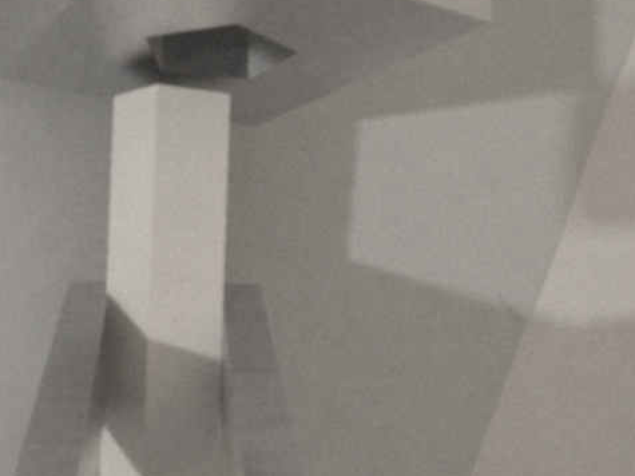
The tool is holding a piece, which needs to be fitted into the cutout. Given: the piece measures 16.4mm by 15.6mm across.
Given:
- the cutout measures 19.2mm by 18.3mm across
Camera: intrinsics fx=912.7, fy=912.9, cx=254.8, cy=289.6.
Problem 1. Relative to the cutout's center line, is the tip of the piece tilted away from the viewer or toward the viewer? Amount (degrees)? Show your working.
If it were straight, the piece would be seen about 72° from end-on
It's seen about 77° from end-on
Its back end leans 77 - 72 = 5° away from the viewer, so its tip points toward the viewer
Answer: toward, 5°

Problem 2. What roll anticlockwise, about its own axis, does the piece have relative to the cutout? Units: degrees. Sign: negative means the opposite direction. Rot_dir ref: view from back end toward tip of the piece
27

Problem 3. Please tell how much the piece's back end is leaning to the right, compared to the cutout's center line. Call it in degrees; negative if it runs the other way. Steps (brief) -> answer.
Tip at (177,99)
30 mm back along its center line: (169,317)
If it were straight, that would be at (173,317)
The difference has a component of 4.3 px to the left
At about 7.4 px/mm, that's 4.3 / 7.4 = 0.6 mm
Its back end leans asin(0.6 / 30) = 1° that way, so its tip points to the right
Answer: -1

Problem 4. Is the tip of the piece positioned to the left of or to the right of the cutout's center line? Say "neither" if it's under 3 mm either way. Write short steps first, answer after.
Tip at (177,99), cutout at (218,54)
Gap along the axis ≈ 2.4 mm
Pushed straight in, it lands at (177,83)
Its miss has a component of 40.1 px to the left
Scale that way ≈ 7.59 px/mm
Offset = 40.1 / 7.59 = 5.3 mm
Answer: left

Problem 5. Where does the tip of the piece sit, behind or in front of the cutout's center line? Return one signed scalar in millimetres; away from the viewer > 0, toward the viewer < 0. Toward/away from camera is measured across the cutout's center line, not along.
11.6

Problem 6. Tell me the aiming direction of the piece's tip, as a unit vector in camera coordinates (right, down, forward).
[0.03, -1.00, 0.02]

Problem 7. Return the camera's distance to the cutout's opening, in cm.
11.9 cm
